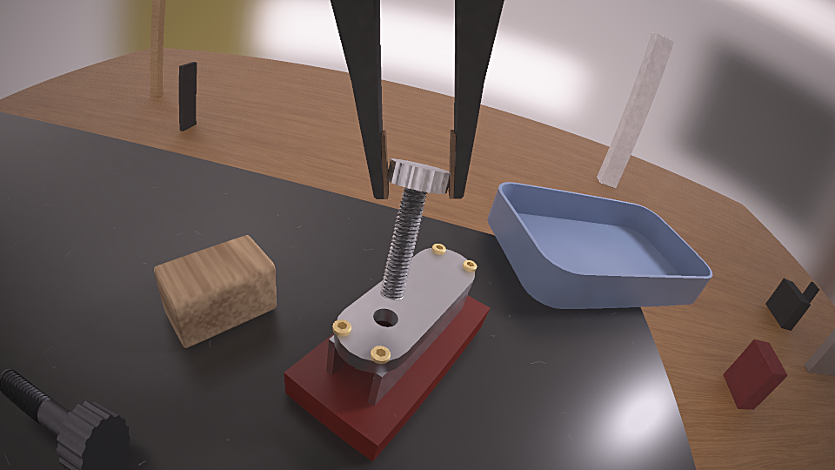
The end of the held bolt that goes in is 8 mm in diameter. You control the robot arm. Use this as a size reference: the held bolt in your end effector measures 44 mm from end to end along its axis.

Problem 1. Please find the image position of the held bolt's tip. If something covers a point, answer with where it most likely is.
(391,295)
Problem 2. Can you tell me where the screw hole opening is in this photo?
(385,317)
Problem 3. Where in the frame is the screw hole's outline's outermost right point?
(398,320)
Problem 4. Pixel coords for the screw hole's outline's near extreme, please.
(383,326)
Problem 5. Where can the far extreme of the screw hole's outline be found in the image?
(387,309)
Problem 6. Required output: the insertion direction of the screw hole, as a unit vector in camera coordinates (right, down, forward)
[-0.21, 0.81, 0.54]
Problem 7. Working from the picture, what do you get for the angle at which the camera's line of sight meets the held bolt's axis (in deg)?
66
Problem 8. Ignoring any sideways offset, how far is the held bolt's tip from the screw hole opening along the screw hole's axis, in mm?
13 mm
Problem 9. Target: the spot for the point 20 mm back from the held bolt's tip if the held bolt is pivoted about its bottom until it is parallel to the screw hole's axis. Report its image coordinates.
(403,247)
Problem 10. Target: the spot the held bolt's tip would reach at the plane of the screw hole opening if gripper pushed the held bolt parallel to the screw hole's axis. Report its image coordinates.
(385,321)
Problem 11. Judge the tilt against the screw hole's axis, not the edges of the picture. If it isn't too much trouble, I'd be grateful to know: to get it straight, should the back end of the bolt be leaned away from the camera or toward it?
Toward
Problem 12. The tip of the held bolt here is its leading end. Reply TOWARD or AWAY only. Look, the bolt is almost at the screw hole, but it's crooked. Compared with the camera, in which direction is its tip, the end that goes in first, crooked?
TOWARD
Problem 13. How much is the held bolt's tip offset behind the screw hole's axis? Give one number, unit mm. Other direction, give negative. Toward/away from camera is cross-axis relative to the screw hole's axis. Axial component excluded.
-2
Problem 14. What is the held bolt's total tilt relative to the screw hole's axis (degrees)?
19
